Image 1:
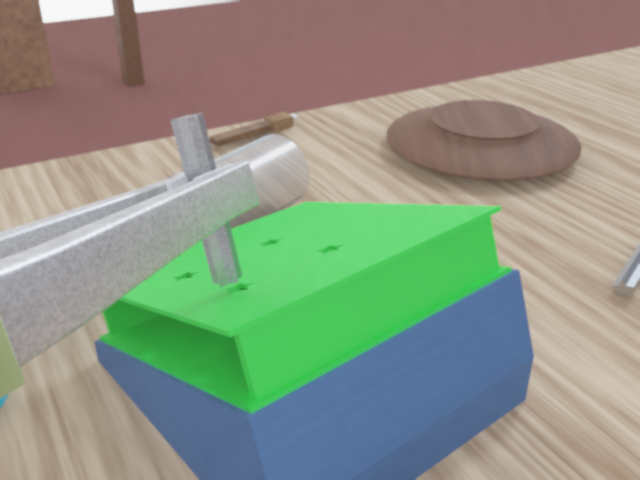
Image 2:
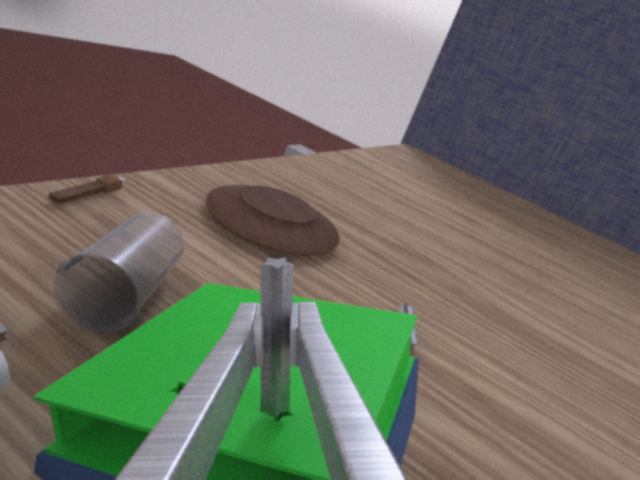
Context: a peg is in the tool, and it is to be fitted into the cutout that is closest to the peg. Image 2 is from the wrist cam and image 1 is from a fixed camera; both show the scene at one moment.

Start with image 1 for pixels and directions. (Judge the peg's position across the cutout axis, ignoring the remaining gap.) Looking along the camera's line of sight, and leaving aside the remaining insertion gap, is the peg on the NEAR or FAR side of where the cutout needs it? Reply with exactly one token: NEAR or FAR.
NEAR

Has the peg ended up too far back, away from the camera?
No

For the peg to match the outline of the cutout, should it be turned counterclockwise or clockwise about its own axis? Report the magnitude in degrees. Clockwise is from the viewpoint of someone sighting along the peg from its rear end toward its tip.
Clockwise, 10 deg

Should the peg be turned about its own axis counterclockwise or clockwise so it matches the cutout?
Clockwise

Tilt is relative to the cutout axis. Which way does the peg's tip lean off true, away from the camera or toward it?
Away

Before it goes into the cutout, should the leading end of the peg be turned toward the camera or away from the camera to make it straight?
toward

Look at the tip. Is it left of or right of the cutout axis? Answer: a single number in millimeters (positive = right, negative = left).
-3

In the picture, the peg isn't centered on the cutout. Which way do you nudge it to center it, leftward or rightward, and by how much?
Rightward, 3 mm

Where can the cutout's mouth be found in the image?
(238, 287)

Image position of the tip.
(228, 281)

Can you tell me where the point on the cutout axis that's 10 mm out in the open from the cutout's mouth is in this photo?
(230, 256)

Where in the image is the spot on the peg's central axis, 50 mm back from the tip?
(187, 117)

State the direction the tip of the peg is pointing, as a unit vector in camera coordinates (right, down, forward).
[0.20, 0.94, 0.27]

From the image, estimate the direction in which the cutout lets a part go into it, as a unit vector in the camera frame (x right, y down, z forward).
[0.22, 0.95, 0.23]

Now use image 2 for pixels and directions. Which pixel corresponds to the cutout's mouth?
(279, 411)

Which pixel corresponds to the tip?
(274, 408)

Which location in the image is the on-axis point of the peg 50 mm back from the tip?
(276, 263)

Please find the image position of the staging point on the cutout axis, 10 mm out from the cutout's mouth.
(278, 385)

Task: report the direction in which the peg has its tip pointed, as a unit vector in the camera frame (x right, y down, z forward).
[-0.04, 0.95, 0.31]

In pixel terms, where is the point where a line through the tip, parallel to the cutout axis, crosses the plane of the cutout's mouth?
(274, 416)

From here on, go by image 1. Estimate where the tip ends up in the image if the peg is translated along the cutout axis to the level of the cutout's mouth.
(230, 290)

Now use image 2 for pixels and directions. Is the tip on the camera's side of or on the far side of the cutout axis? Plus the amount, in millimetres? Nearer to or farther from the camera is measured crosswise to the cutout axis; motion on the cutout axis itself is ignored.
Camera's side, 2 mm

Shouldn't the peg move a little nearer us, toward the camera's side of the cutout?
No
